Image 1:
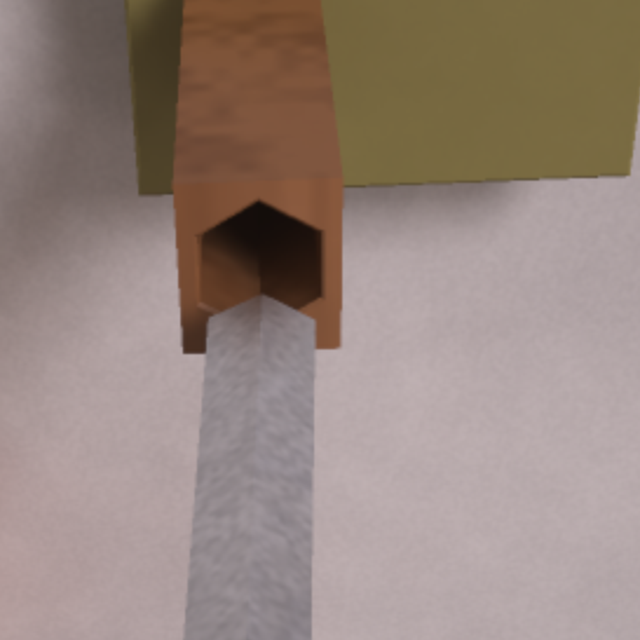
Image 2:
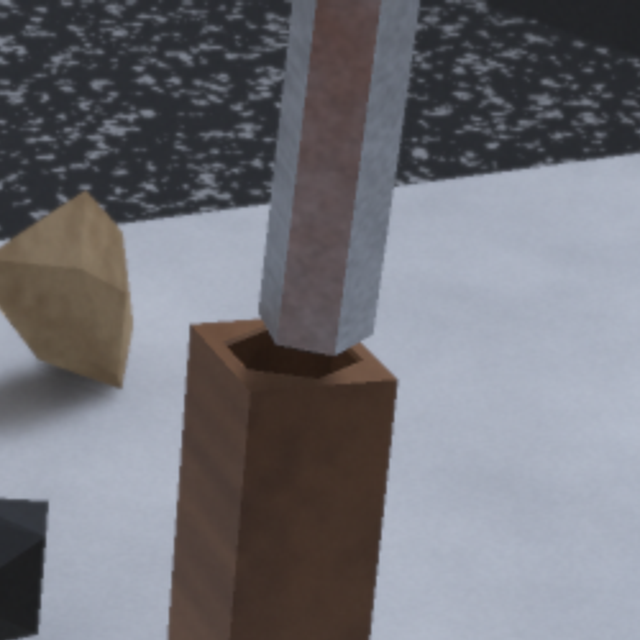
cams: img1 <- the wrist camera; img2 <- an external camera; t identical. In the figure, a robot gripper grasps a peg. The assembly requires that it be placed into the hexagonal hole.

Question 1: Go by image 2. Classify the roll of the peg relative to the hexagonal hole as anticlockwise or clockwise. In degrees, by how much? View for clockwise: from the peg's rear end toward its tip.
2 deg clockwise

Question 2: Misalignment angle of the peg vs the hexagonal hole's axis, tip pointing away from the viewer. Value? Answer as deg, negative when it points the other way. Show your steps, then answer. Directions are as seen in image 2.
If it were straight, the peg would be seen about 68° from end-on
It's seen about 58° from end-on
Its rear end leans 68 - 58 = 10° toward the viewer, so its tip points away from the viewer
=> 10

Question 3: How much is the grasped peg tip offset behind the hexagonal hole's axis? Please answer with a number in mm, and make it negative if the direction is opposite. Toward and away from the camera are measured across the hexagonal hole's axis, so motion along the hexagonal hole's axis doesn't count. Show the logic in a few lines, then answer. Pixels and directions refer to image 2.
Image 2: tip at (314, 329), hexagonal hole at (292, 351)
Image 1: tip at (261, 339), hexagonal hole at (259, 269)
Let g be the gap along the axis, d the offset away from image 2's camera, and s the offset to the right in image 2
s ≈ 1.5 mm
In image 2 it looks 1.8 mm out along the axis: 0.92 g + 0.38 d = 1.8
In image 1 it looks 4.9 mm out along the axis: 0.45 g - 0.82 d + 0.36 s = 4.9
Solving: g = 3.4 mm, d = -3.5 mm
=> -3.5

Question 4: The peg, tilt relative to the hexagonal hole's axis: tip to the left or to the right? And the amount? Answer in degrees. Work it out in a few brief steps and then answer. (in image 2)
Tip at (314, 329)
20 mm back along its center line: (344, 91)
If it were straight, that would be at (338, 71)
The difference has a component of 7.3 px to the right
At about 14.0 px/mm, that's 7.3 / 14.0 = 0.5 mm
Its rear end leans asin(0.5 / 20) = 1° that way, so its tip points to the left
=> 1 deg left

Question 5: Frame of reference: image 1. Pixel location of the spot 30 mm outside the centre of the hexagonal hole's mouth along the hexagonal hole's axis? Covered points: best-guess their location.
(267, 503)

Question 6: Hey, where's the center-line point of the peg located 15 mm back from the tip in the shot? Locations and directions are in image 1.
(255, 482)

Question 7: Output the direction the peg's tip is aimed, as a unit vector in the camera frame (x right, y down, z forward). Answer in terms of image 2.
[-0.06, 0.78, 0.62]

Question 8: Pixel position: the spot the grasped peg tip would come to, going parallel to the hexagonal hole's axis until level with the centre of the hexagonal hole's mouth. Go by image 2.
(310, 370)

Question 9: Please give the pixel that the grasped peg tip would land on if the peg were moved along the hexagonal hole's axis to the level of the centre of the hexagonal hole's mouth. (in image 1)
(261, 316)
